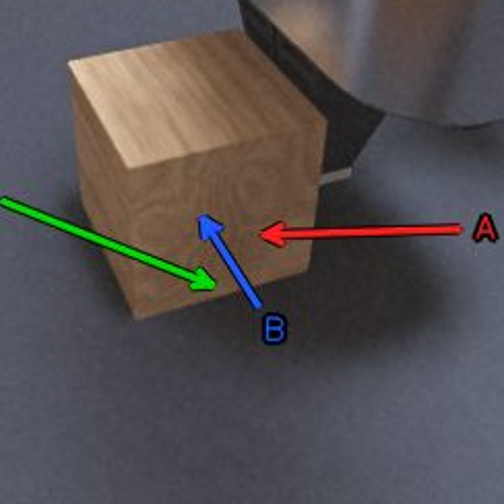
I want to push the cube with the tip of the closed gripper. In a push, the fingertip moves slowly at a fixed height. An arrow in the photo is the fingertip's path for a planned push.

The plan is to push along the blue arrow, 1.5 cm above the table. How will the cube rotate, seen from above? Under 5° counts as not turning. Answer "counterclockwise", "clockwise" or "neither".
neither

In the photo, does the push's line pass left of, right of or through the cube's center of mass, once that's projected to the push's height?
Through it

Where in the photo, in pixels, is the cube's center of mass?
[189, 167]

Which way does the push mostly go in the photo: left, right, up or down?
up

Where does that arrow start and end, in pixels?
From [258, 305] to [203, 219]
